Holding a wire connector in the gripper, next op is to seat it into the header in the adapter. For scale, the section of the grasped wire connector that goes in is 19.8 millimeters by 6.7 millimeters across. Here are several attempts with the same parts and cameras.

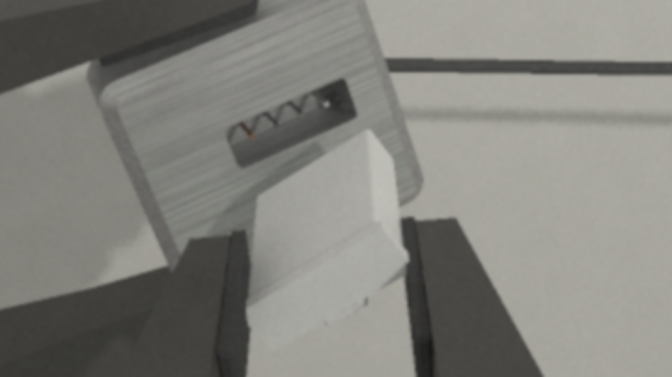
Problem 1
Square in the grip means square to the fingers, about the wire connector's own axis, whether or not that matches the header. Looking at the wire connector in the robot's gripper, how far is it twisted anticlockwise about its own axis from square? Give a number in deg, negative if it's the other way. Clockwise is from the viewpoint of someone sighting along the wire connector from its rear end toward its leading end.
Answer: 30.0
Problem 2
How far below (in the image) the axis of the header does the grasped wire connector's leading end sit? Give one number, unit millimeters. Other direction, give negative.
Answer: 4.9
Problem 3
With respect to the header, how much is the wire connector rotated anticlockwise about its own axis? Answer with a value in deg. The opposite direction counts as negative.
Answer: 17.2
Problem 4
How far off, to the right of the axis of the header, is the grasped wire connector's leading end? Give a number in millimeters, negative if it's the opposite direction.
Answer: 1.4
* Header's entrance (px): [292, 123]
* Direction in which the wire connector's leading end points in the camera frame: [-0.03, -0.44, 0.90]

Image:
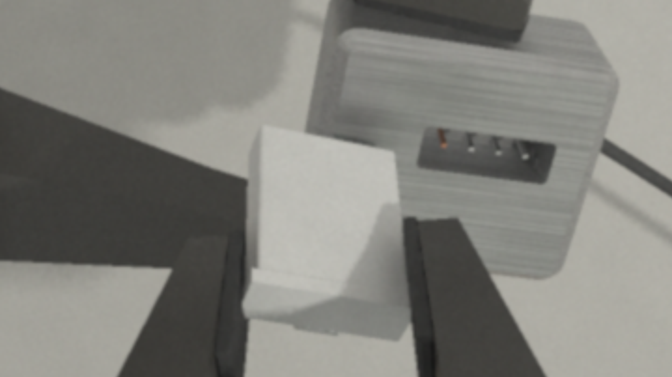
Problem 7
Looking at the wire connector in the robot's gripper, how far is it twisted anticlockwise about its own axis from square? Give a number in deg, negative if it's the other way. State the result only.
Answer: -22.5
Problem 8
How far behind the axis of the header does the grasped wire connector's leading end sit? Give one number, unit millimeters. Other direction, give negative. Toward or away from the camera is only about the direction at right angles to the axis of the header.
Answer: -8.8
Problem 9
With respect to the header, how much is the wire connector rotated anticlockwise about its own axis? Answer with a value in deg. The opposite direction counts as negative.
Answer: -7.7
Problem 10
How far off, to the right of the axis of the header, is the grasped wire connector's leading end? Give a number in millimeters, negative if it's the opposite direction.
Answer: -23.3
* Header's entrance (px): [486, 156]
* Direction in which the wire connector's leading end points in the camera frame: [-0.05, -0.68, 0.73]

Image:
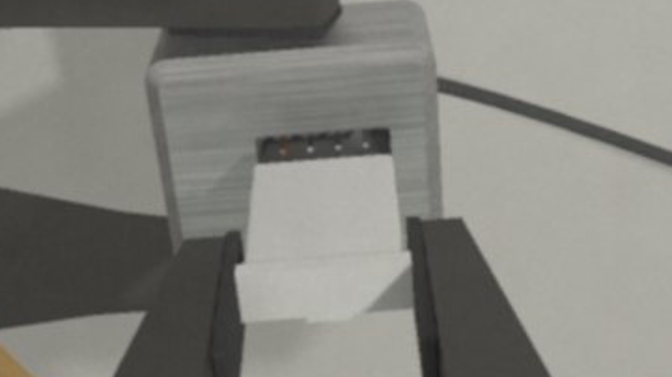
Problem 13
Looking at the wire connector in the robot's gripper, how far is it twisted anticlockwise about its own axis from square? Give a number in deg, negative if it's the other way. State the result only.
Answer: 0.0
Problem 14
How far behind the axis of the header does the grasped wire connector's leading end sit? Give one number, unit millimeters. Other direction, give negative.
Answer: 0.0
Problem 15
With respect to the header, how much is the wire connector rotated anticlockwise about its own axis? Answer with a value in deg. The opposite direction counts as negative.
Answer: 0.0
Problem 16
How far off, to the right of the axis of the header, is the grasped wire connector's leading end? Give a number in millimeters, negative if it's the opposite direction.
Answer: 0.0
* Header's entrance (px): [324, 153]
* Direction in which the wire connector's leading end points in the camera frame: [-0.03, -0.44, 0.90]

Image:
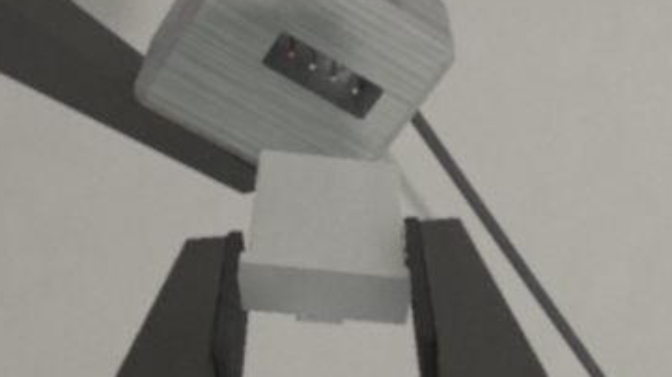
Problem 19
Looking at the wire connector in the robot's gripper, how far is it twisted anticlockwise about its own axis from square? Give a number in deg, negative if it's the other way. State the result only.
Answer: -11.4
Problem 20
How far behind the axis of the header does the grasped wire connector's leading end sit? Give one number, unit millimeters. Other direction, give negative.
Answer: 1.4
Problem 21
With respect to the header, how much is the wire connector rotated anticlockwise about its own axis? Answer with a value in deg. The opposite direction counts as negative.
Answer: 25.8
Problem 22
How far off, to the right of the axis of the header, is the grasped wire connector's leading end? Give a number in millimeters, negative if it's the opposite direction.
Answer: 1.1
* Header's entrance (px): [323, 76]
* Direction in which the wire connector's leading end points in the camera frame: [-0.01, -0.46, 0.89]

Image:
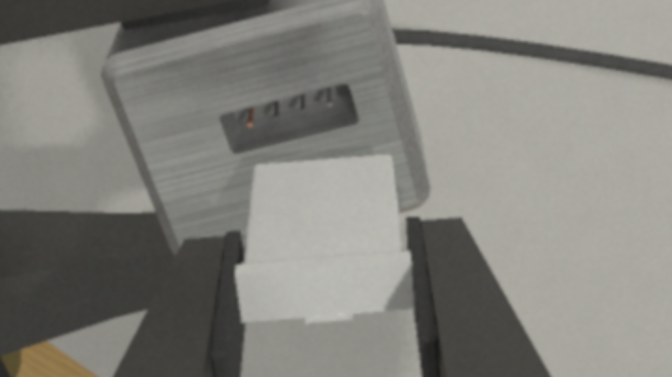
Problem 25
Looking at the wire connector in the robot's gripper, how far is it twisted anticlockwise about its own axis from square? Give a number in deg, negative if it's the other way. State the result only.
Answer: 0.0
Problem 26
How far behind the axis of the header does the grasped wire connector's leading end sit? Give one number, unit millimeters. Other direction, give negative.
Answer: 4.3
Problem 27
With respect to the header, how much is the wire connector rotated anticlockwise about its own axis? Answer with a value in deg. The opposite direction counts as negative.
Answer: -10.7
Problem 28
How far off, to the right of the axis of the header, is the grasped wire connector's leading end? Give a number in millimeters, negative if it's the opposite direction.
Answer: 5.3
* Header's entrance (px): [289, 119]
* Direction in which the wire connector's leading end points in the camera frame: [-0.03, -0.44, 0.90]

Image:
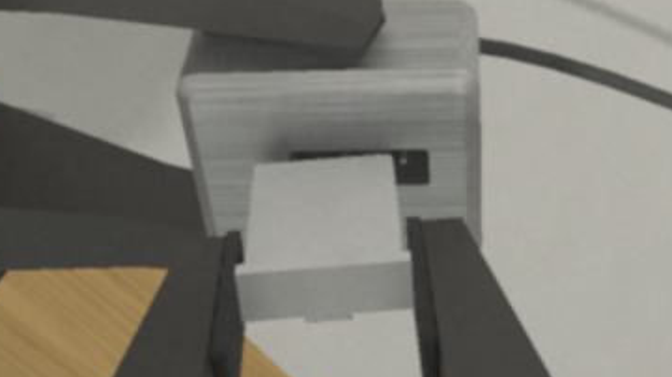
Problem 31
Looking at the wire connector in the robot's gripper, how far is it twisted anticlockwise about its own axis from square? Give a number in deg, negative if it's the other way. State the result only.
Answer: 0.0
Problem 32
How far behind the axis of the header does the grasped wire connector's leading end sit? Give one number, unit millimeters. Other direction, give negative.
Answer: 0.8
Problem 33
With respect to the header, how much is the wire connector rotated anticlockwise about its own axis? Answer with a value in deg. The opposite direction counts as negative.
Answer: 0.0
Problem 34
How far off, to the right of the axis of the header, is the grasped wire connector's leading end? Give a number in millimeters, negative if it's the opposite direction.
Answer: -4.9
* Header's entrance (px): [359, 168]
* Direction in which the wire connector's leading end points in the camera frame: [-0.03, -0.44, 0.90]
